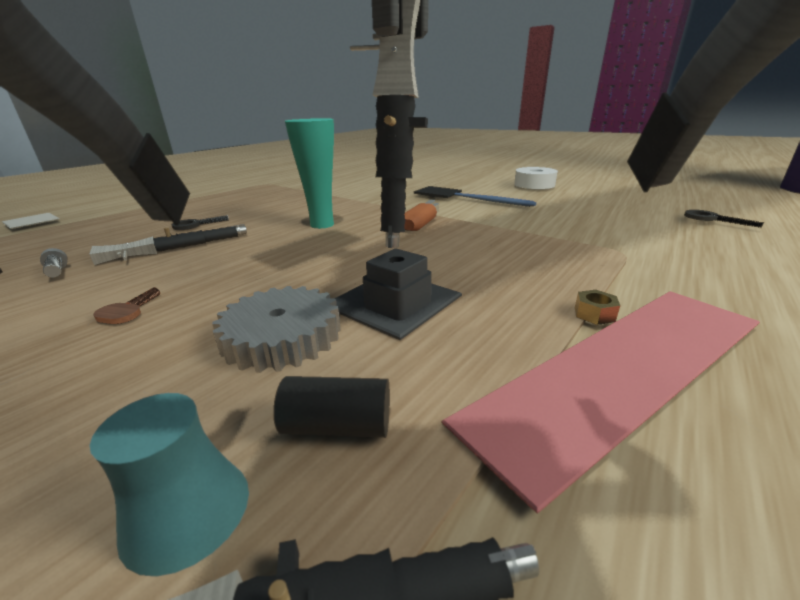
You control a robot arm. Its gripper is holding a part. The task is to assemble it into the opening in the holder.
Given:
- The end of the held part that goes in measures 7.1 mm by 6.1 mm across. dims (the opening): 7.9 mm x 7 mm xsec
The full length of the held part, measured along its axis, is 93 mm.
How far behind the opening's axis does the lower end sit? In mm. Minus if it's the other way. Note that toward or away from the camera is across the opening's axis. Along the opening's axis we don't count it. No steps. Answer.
2
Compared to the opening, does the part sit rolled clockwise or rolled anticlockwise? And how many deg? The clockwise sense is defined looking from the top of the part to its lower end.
Unclear from this view: probably between 17 deg anticlockwise and 46 deg anticlockwise. A closer look or another angle would help.
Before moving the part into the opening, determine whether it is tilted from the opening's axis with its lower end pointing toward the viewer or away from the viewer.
Toward
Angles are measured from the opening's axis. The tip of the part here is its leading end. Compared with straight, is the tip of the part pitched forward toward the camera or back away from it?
The tip is pitched forward toward the camera.
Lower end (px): (392, 246)
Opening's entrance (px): (396, 259)
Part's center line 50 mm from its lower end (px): (395, 121)
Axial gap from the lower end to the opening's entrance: 5 mm
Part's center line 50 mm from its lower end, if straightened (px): (388, 121)
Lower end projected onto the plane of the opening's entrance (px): (392, 257)
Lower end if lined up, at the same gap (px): (396, 247)
